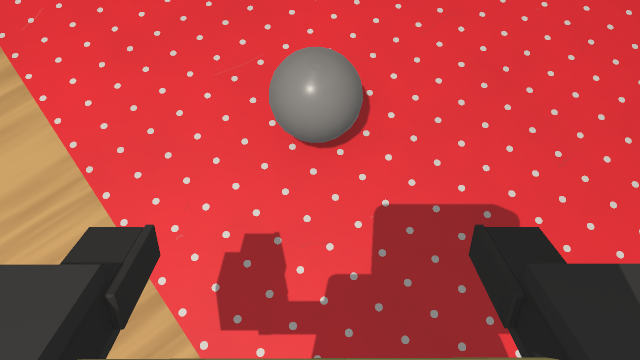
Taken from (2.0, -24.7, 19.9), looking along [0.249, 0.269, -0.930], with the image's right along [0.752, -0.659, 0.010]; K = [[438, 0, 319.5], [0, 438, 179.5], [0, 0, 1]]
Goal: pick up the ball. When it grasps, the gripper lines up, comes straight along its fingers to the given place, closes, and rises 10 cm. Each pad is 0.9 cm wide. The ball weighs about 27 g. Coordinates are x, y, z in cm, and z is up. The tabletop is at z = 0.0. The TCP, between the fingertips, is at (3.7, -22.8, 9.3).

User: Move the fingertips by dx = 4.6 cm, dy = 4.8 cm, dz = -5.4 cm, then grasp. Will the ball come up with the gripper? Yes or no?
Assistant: No
